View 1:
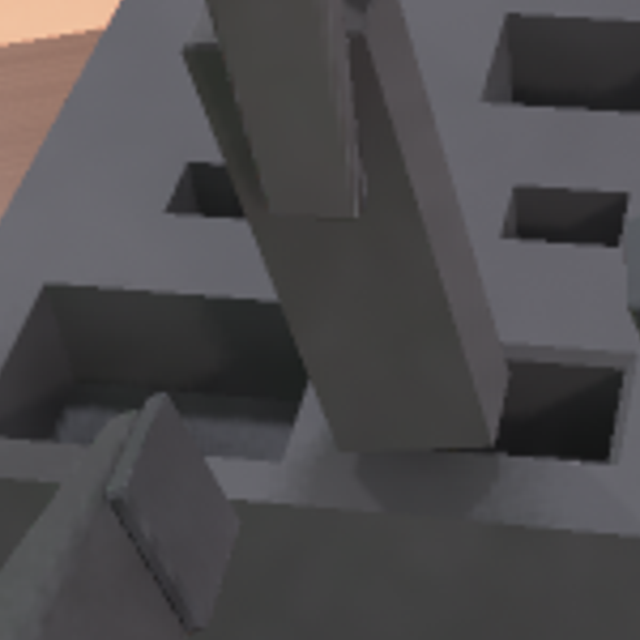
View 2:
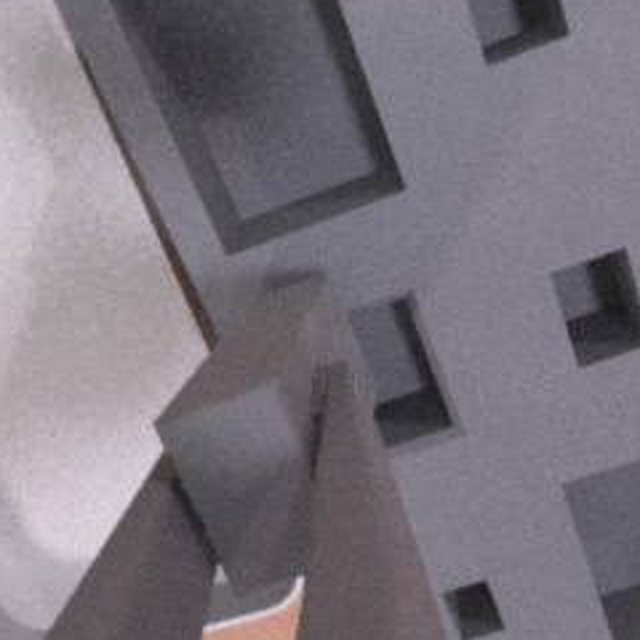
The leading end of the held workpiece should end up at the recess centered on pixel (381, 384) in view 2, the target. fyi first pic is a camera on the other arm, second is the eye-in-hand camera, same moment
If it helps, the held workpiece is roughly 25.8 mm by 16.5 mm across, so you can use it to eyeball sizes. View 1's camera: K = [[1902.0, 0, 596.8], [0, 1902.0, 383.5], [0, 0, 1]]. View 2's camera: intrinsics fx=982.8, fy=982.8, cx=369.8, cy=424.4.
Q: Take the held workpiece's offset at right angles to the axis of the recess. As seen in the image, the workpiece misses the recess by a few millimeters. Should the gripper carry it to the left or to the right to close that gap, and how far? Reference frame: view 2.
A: To the right, 13.9 mm
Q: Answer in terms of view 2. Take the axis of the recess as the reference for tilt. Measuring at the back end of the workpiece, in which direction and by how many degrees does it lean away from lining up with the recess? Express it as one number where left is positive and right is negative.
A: +3°
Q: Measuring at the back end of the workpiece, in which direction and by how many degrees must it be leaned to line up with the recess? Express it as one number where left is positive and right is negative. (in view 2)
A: -3°
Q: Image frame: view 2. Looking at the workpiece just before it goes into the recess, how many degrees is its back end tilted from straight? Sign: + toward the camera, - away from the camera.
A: +9°
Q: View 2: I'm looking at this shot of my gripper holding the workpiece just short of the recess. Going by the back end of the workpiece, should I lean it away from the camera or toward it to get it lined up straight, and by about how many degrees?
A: Away from the camera, 9°
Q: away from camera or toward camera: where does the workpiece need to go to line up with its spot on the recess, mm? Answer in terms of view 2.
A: away from camera, 9.7 mm
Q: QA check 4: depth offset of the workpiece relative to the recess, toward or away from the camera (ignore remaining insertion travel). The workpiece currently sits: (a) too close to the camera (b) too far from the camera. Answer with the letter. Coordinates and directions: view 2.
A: a
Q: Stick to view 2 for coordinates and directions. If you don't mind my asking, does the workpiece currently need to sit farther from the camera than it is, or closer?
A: farther
